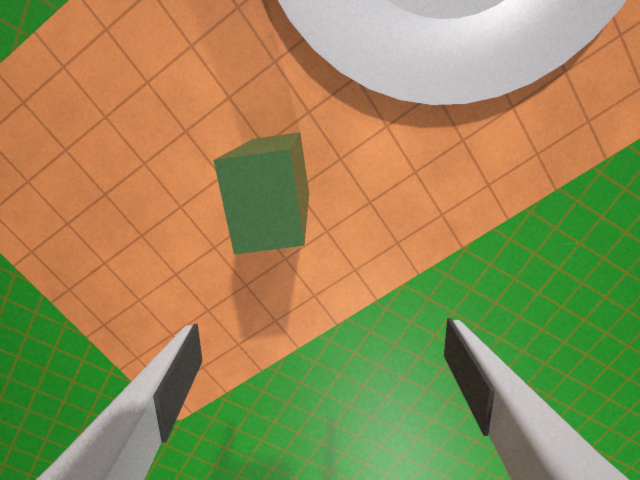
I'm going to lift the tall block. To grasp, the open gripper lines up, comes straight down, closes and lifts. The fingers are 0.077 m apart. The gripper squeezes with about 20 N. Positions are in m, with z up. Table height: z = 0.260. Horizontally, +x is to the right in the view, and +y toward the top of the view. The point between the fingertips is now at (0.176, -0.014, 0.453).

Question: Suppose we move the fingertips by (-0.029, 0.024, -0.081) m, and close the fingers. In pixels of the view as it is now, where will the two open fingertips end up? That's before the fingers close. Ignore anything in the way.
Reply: (182, 206) and (340, 202)

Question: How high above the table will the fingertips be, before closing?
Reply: 0.112 m

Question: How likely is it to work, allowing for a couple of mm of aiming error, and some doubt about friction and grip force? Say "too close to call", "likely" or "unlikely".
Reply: likely

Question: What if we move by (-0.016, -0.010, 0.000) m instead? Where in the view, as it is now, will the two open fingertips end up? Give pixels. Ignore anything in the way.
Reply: (152, 370) and (391, 365)

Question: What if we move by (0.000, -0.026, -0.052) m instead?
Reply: (237, 328) and (405, 325)

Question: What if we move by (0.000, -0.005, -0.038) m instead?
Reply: (227, 300) and (416, 296)
